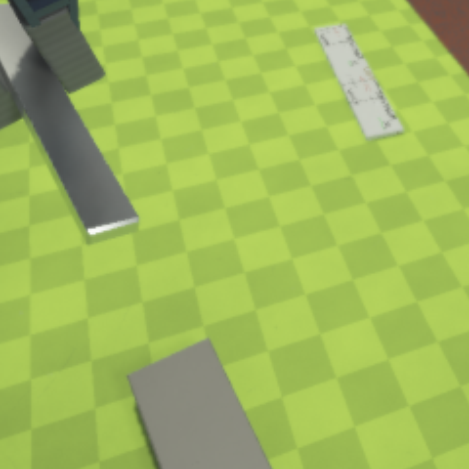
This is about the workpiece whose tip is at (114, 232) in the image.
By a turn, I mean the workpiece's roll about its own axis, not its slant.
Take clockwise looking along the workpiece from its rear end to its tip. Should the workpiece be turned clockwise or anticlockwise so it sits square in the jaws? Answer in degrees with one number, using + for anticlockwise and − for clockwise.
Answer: -24.7
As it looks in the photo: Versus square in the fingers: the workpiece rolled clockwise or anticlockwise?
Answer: clockwise
